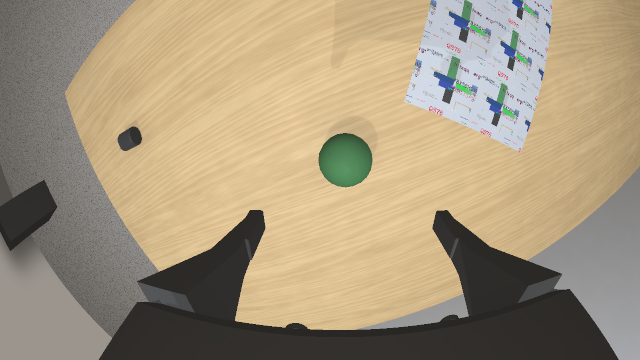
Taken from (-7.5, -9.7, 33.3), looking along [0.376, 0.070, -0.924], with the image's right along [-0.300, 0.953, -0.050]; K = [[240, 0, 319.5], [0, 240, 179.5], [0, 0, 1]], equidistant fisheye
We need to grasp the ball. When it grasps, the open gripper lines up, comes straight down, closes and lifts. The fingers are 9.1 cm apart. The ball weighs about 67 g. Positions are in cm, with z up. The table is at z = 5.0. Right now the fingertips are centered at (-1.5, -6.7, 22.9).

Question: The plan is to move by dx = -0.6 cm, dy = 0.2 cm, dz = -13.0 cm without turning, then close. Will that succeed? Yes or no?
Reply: No

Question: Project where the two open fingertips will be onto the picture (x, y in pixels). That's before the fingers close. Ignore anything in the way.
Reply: (301, 147) and (390, 148)

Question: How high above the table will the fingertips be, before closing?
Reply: 4.8 cm

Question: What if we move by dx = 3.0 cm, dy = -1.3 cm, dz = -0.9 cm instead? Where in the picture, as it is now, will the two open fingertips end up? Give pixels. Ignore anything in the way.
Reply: (240, 243) and (387, 246)

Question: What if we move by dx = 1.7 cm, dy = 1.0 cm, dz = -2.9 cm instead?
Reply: (285, 221) and (419, 221)
